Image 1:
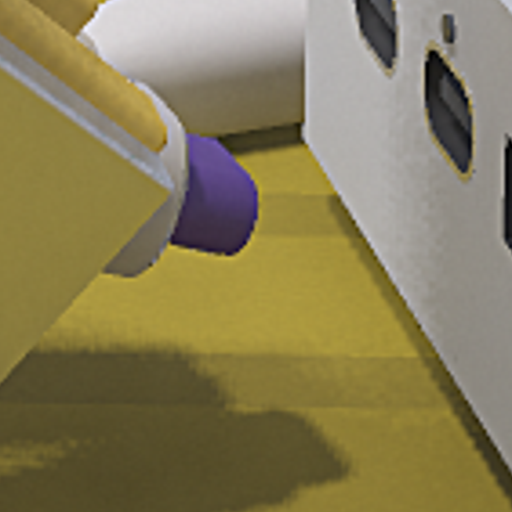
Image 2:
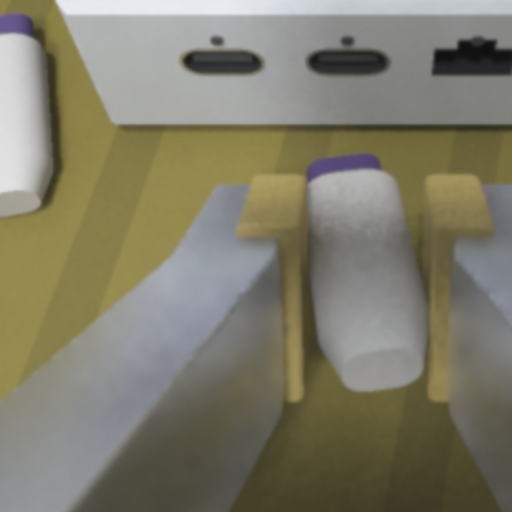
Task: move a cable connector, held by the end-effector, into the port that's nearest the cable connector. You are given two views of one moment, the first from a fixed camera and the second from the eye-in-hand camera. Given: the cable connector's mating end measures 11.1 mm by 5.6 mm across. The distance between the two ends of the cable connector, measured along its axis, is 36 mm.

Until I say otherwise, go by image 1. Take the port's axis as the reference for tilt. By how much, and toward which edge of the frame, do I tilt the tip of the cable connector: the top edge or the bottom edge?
14° toward the top edge

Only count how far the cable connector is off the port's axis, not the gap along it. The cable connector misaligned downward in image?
Yes

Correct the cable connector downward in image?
No

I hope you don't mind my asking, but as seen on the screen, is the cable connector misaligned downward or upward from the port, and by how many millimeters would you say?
Downward, 5 mm

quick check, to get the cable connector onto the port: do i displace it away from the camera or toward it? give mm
toward the camera, 3 mm

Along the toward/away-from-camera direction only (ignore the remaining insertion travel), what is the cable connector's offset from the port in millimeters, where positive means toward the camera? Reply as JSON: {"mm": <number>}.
{"mm": -3}

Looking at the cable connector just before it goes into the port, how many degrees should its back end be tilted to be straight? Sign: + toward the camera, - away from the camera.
-16°
